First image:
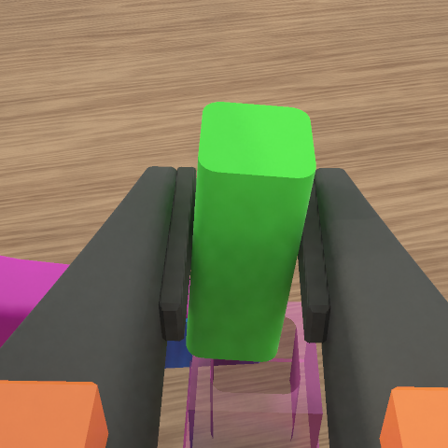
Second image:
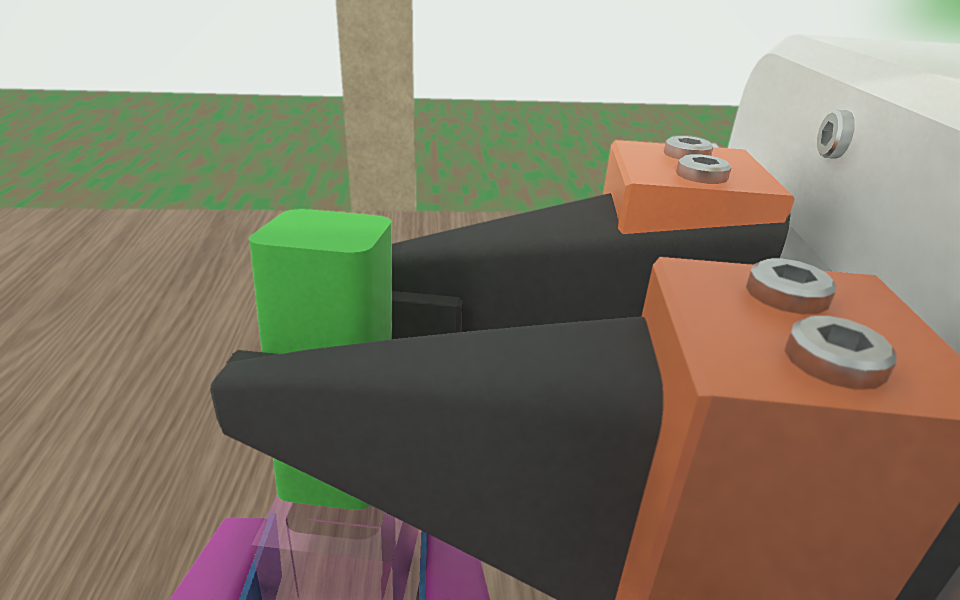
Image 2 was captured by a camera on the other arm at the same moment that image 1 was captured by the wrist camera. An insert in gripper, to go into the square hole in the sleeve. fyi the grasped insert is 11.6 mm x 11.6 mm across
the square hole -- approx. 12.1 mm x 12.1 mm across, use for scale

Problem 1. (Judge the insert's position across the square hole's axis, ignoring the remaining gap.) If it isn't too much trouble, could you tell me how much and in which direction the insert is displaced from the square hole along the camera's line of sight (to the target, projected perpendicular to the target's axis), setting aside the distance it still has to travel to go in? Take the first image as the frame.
1 mm toward the camera
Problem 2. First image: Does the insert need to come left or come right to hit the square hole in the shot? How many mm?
Right, 3 mm
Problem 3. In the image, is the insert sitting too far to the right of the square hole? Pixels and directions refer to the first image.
No
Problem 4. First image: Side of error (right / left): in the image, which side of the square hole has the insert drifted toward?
Left
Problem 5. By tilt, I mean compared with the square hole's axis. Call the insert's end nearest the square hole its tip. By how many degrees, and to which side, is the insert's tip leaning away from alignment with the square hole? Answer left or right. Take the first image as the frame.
4 degrees, left
